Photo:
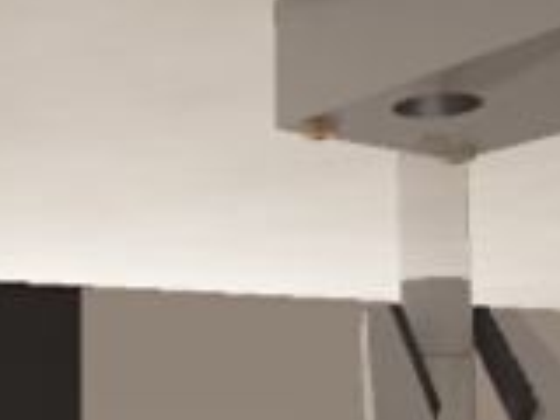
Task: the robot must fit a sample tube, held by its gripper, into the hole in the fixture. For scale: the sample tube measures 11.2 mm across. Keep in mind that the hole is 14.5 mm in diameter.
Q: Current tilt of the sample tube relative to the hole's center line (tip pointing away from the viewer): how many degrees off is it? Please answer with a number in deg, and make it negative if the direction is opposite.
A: 0

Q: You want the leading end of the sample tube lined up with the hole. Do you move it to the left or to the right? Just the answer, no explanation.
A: right

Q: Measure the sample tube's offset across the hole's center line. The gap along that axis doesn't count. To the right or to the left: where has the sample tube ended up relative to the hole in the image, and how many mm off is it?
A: To the left, 1 mm

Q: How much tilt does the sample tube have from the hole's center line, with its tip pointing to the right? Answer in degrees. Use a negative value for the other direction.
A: 0
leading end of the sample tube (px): (430, 135)
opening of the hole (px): (437, 106)

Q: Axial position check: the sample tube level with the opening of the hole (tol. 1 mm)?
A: no
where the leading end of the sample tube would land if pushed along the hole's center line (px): (430, 107)
